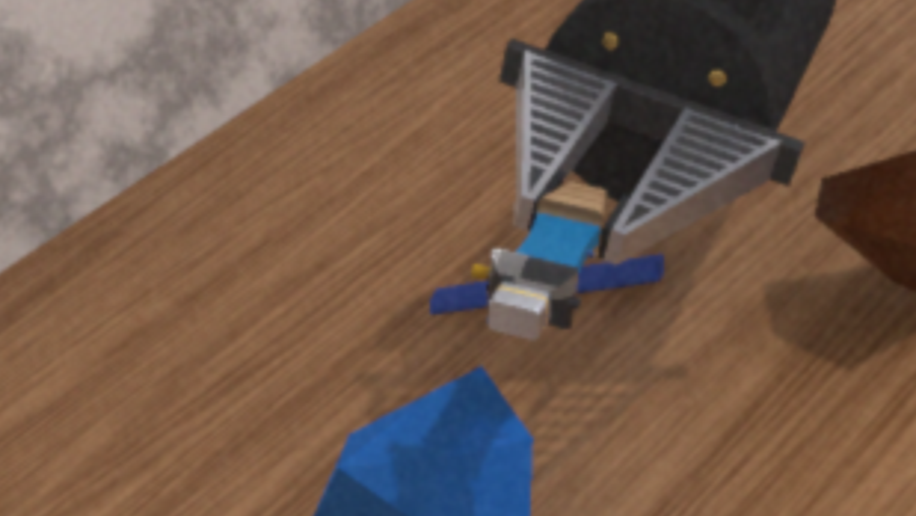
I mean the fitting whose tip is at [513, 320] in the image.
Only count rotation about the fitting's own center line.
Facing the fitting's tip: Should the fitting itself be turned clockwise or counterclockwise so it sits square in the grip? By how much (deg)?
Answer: Clockwise, 8°

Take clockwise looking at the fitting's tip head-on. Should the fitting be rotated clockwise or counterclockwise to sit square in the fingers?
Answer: Clockwise
